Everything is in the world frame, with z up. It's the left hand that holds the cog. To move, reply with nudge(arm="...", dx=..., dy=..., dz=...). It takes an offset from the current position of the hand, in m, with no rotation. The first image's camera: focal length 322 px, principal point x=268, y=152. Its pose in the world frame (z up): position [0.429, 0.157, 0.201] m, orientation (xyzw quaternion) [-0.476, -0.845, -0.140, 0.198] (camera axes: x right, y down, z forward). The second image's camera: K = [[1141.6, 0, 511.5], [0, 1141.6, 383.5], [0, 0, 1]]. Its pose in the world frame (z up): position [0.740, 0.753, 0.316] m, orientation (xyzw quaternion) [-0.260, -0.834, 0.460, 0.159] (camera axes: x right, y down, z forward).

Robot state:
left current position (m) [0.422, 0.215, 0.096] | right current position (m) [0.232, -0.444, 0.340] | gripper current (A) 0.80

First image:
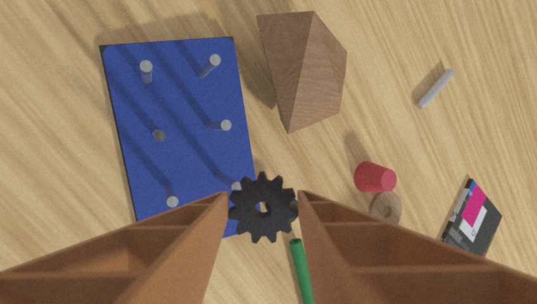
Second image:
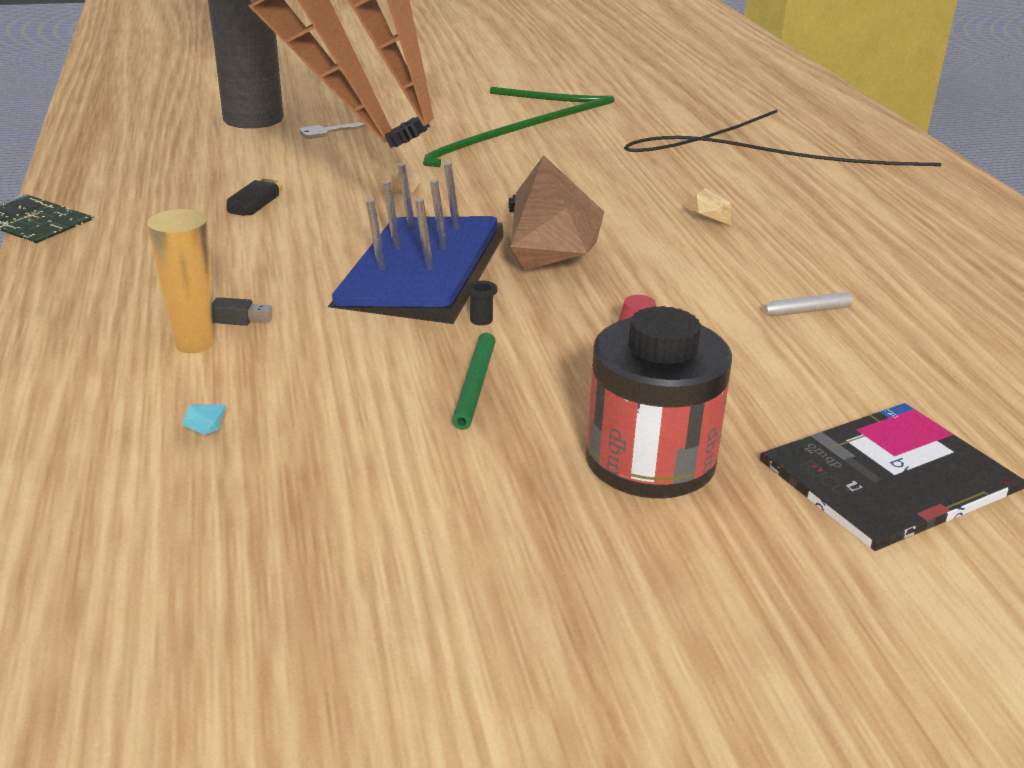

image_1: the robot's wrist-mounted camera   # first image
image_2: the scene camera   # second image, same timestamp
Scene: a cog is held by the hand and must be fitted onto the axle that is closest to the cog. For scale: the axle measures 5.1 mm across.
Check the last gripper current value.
0.80 A
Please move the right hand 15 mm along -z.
nudge(arm="right", dx=0.000, dy=0.000, dz=-0.015)
